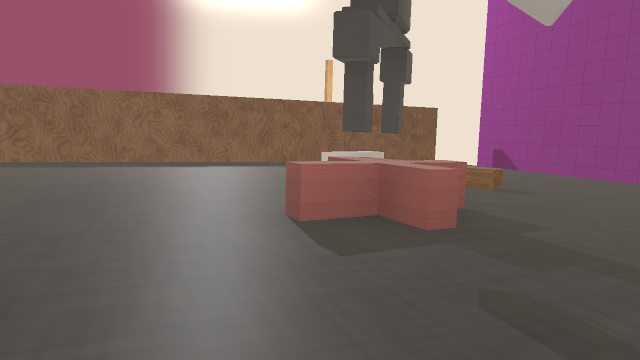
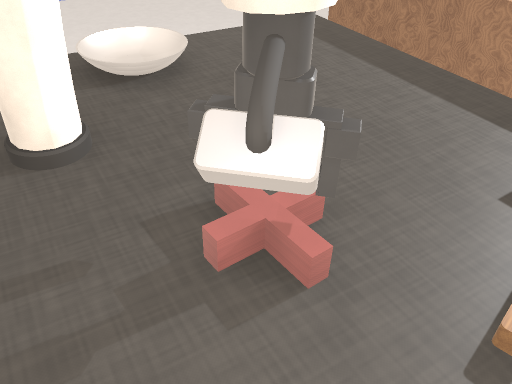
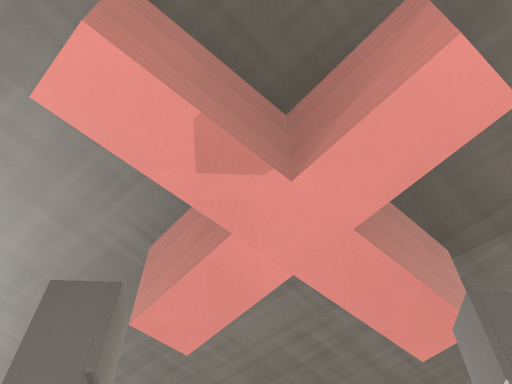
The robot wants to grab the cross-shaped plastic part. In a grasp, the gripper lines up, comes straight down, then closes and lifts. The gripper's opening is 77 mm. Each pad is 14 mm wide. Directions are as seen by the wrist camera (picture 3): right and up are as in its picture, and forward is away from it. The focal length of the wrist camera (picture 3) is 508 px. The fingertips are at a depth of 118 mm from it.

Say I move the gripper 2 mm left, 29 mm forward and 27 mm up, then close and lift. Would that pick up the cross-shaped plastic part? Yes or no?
Yes
